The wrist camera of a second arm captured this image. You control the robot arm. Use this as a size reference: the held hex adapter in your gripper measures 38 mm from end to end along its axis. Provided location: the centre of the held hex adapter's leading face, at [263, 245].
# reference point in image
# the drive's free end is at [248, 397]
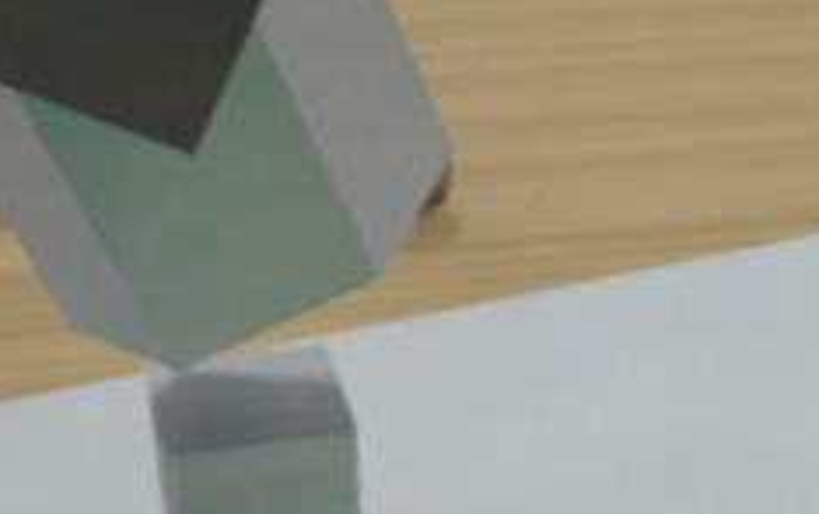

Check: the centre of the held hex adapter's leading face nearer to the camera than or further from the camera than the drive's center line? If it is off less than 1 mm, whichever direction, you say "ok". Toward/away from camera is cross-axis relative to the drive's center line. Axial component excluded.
ok
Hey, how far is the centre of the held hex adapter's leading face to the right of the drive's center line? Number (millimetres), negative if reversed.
2
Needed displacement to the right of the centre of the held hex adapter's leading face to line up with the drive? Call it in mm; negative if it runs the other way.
-2
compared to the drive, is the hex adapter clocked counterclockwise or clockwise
clockwise
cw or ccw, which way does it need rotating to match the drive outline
ccw
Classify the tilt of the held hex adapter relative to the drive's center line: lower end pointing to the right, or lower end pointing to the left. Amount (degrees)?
Right, 22°
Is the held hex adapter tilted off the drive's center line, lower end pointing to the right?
Yes
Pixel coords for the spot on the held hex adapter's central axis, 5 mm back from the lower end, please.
[227, 178]
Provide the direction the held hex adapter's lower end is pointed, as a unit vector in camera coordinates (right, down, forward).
[0.37, 0.68, 0.63]
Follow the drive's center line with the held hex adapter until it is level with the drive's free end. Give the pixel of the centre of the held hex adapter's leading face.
[275, 395]
